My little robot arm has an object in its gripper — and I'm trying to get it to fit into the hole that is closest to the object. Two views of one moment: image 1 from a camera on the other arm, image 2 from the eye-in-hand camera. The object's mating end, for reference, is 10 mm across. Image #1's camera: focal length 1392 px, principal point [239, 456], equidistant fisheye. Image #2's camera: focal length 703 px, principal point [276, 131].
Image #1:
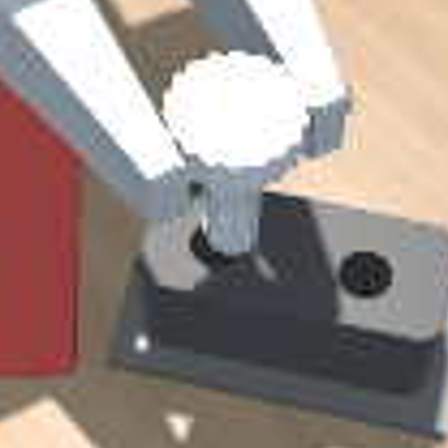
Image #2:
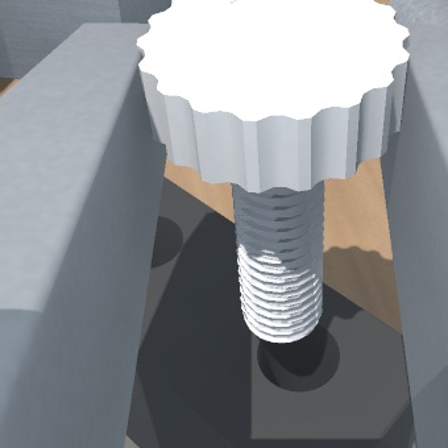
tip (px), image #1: [231, 233]
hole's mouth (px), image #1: [216, 244]
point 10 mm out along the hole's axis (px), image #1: [215, 217]
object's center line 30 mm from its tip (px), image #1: [235, 141]
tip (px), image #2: [282, 310]
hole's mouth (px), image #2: [298, 353]
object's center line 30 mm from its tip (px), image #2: [275, 122]
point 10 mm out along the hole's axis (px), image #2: [300, 304]
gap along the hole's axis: 5.8 mm
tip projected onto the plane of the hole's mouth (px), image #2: [281, 338]
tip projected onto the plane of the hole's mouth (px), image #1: [232, 248]

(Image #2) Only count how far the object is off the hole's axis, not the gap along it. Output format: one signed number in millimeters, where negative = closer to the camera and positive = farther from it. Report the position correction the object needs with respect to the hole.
-2.1

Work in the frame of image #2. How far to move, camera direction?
2.1 mm toward the camera.

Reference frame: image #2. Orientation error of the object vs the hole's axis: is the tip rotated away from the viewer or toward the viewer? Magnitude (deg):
away, 1°

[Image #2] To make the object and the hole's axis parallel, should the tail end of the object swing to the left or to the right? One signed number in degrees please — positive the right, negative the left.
2

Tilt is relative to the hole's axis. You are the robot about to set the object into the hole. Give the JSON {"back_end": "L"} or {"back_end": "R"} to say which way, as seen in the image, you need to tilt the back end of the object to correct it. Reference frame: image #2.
{"back_end": "R"}
